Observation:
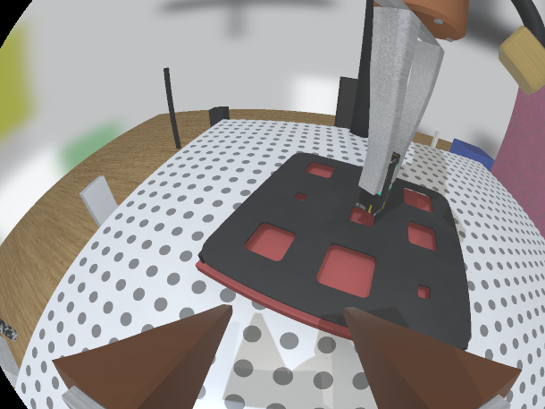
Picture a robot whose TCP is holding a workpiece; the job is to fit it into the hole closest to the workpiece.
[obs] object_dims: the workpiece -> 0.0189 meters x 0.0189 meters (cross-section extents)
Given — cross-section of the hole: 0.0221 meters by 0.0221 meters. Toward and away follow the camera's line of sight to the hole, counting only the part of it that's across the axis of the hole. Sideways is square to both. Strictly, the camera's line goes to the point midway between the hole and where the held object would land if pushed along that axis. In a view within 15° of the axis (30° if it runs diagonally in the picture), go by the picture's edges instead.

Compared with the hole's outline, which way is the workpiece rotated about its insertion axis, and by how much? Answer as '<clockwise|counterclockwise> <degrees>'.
clockwise 26
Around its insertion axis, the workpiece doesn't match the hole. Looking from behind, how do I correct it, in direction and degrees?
Counter-clockwise by 26°
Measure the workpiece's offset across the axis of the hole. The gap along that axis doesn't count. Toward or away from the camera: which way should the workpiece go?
Away from the camera
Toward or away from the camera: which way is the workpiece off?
Toward the camera
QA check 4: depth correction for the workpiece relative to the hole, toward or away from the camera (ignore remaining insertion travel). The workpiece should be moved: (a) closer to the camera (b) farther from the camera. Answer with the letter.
b
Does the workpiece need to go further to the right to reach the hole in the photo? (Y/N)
N
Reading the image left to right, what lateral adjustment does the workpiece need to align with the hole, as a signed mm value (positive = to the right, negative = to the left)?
-3.6 mm
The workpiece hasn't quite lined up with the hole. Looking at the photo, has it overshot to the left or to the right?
It has overshot to the right.
